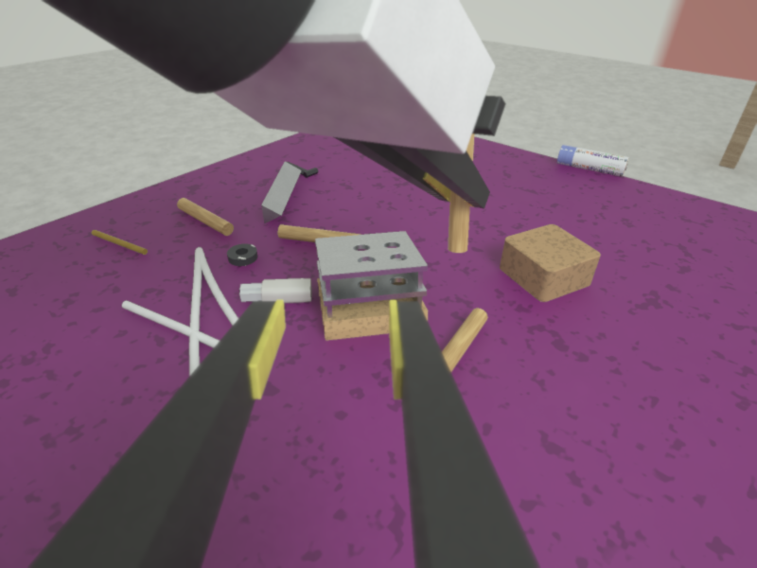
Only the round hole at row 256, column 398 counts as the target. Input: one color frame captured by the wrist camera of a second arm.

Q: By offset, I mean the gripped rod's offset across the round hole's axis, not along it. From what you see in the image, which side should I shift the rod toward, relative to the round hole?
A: The left
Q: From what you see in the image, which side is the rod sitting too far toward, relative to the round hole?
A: The right
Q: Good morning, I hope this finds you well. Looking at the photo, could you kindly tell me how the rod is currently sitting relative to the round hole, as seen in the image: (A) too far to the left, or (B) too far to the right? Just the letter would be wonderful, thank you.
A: B
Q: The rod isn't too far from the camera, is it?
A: No, it isn't.
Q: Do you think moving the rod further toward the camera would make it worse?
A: Yes
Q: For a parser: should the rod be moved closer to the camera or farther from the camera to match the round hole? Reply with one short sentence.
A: It should be moved farther from the camera.
